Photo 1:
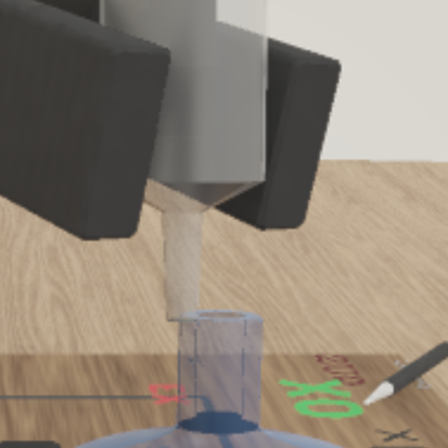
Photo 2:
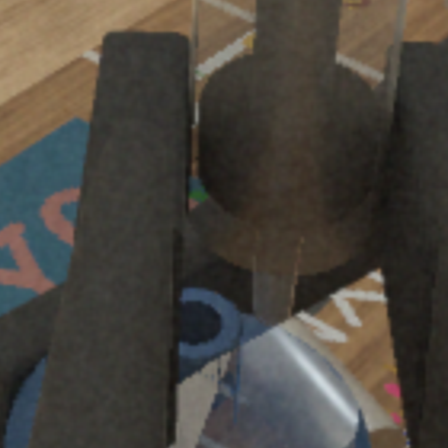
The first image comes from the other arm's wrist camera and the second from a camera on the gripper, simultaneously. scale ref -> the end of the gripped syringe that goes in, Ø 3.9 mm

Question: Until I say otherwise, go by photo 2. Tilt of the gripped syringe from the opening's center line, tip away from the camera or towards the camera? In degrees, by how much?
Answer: 1 deg away
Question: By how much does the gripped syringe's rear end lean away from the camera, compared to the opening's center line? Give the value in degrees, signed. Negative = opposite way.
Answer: -1
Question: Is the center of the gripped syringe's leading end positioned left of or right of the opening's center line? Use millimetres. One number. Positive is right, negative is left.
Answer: 7
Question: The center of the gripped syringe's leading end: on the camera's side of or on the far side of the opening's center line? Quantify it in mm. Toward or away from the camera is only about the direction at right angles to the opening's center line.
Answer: 2 mm to the far side
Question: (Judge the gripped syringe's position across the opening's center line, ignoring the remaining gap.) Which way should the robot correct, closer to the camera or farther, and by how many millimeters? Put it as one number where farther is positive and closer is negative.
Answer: -2 mm
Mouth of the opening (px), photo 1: [220, 314]
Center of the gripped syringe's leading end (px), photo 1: [181, 320]
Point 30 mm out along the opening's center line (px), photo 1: [228, 7]
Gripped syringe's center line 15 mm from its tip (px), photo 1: [182, 163]
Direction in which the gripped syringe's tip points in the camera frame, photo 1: [0.00, 0.99, 0.15]
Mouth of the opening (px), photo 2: [193, 322]
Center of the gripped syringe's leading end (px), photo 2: [272, 312]
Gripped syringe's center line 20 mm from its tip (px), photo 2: [286, 142]
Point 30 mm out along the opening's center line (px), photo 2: [206, 49]
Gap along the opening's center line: 0 mm
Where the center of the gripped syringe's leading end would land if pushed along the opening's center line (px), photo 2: [272, 314]
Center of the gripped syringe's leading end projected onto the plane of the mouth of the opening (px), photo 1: [181, 321]
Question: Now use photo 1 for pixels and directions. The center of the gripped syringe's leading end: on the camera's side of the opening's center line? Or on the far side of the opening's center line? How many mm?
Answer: 6 mm to the camera's side
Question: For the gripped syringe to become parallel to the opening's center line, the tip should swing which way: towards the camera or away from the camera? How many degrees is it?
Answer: 1 deg away
